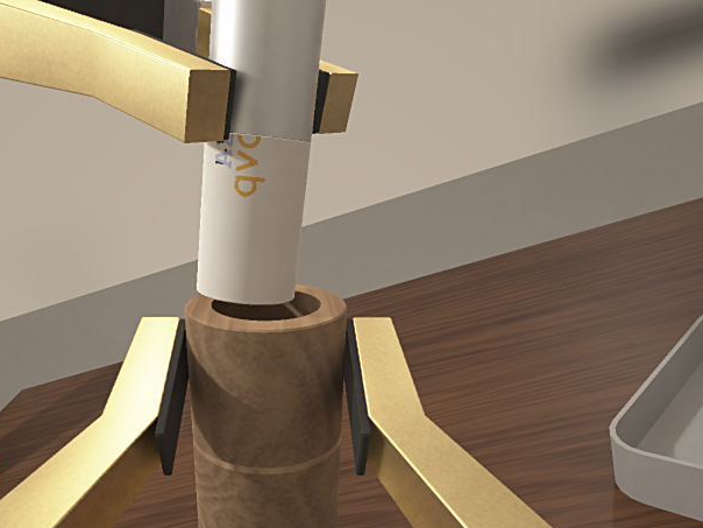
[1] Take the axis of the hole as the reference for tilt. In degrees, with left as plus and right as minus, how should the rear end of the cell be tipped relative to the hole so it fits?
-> +5.8°

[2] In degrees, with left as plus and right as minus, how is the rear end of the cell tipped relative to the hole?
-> -5.8°

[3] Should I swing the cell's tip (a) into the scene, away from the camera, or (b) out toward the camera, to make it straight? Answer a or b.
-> a

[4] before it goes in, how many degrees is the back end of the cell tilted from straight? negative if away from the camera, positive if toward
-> -3.4°

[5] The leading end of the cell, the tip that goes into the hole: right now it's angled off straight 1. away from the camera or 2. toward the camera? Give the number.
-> 2

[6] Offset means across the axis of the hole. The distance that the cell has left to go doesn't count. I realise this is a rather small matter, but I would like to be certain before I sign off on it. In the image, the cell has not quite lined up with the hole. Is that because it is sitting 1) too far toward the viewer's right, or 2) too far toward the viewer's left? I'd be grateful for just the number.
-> 2

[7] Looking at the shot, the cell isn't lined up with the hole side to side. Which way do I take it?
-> Right

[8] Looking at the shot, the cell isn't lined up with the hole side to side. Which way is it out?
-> Left
